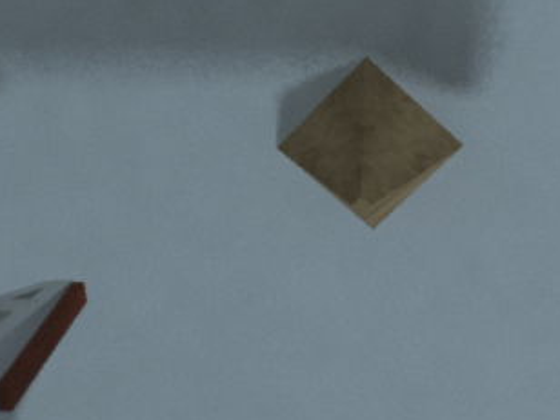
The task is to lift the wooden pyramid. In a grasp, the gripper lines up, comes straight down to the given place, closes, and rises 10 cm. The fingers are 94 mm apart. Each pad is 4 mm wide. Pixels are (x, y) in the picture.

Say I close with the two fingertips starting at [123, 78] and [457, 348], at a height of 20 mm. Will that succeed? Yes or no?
No
